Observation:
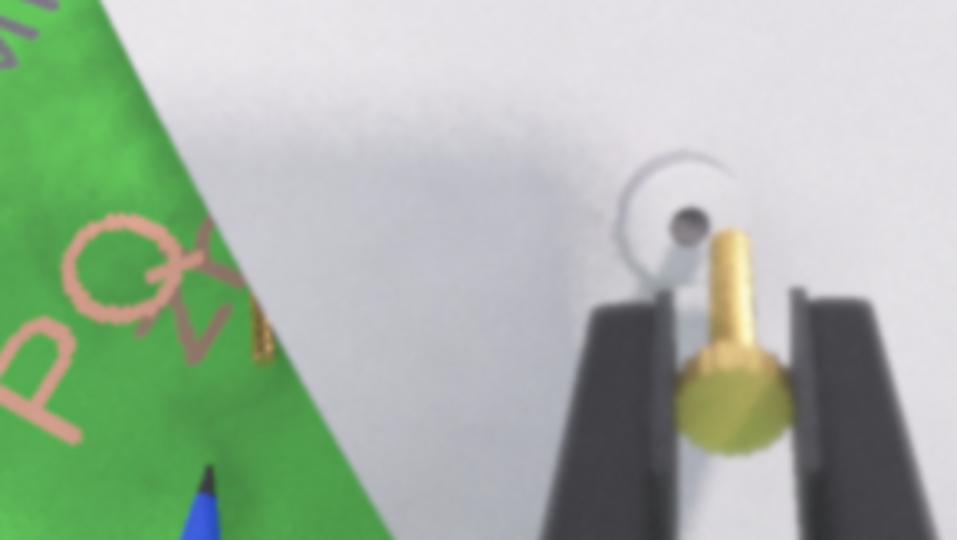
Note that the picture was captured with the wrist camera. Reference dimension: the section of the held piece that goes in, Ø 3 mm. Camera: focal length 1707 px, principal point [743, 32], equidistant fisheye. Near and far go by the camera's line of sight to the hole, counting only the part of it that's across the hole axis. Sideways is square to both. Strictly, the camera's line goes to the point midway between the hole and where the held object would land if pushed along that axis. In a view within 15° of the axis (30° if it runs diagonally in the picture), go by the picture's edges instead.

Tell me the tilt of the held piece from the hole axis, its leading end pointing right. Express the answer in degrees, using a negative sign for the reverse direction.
+16
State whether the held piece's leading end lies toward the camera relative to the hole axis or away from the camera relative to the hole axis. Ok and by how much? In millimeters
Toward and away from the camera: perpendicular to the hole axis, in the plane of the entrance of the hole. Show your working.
Leading end at [729, 244], hole at [689, 227]
Gap along the axis ≈ 10.6 mm
Pushed straight in, it lands at [701, 199]
Its miss has a component of 17.7 px toward the camera
Scale that way ≈ 12.7 px/mm
Offset = 17.7 / 12.7 = 1.4 mm
Answer: 1.4 mm toward
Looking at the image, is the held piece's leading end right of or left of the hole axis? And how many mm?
1.8 mm right
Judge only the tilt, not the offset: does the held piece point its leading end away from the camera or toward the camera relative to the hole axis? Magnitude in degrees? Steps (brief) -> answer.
Leading end at [729, 244]
10 mm back along its center line: [732, 333]
If it were straight, that would be at [761, 294]
The difference has a component of 21.4 px away from the camera
At about 14.53 px/mm, that's 21.4 / 14.53 = 1.5 mm
Its tail end leans asin(1.5 / 10) = 9° that way, so its leading end points toward the camera
Answer: 9° toward
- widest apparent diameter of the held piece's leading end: 44 px
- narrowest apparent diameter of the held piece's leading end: 36 px
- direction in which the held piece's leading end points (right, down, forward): [-0.02, -0.45, 0.89]
